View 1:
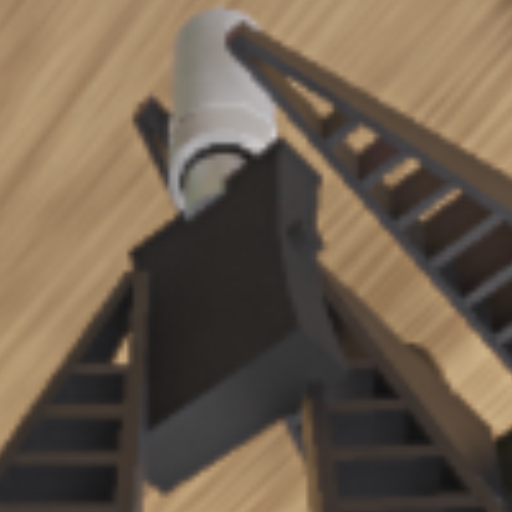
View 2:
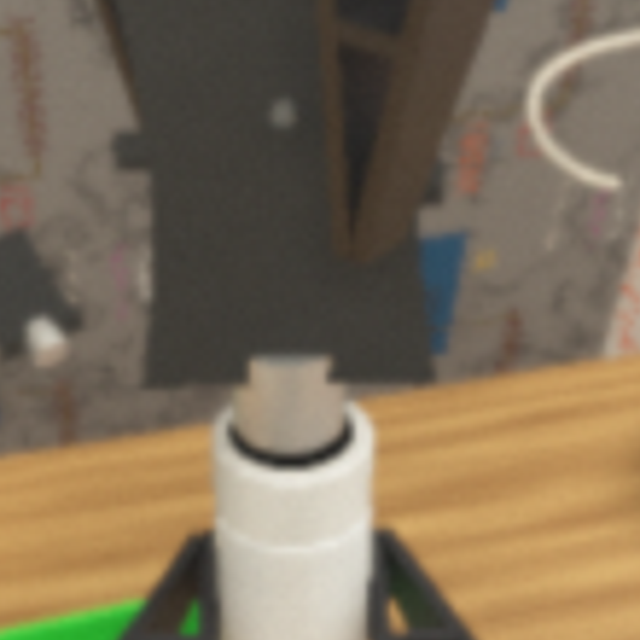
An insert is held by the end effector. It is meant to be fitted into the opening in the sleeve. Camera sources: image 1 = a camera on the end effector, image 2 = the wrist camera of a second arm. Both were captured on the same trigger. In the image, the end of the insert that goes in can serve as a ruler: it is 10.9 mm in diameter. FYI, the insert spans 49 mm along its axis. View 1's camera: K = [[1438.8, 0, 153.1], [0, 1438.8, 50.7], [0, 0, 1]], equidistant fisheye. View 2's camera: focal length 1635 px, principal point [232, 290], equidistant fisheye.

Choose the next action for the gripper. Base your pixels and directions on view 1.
It's lined up and straight, so push it straight in.
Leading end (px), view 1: [223, 186]
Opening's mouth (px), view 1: [224, 181]
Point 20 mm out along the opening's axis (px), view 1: [226, 262]
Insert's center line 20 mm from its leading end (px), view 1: [225, 269]
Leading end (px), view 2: [289, 419]
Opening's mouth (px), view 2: [291, 431]
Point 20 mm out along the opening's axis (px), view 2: [288, 255]
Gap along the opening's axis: 1.4 mm
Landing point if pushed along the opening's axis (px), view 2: [289, 430]
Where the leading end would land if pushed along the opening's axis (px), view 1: [222, 181]
